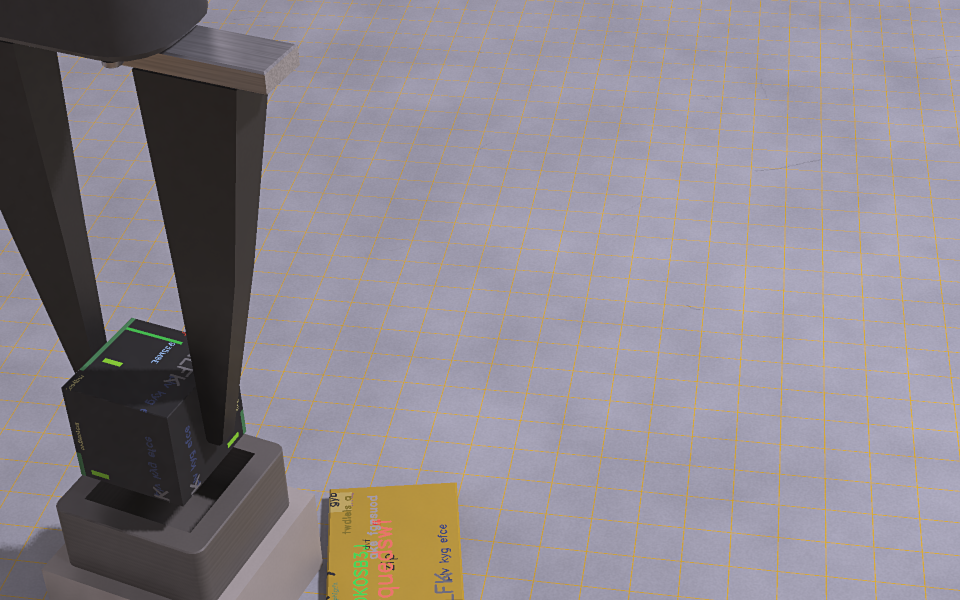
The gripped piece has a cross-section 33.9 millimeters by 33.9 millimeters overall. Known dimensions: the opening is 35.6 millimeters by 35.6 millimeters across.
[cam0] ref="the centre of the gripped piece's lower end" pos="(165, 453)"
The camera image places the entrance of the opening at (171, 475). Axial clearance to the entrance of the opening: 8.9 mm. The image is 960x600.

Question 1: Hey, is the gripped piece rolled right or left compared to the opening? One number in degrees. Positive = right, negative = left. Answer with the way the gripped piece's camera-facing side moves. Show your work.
Across its bottom, its midline runs from (115, 438) to (215, 468)
Matched to the opening, that would run from (115, 438) to (215, 468)
So it's rolled about 0°
So: 0
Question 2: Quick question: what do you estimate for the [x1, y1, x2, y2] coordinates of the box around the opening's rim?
[84, 423, 255, 533]
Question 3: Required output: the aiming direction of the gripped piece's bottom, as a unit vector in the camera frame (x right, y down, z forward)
[0.02, 0.80, 0.59]
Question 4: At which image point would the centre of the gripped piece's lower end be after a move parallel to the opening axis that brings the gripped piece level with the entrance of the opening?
(169, 476)
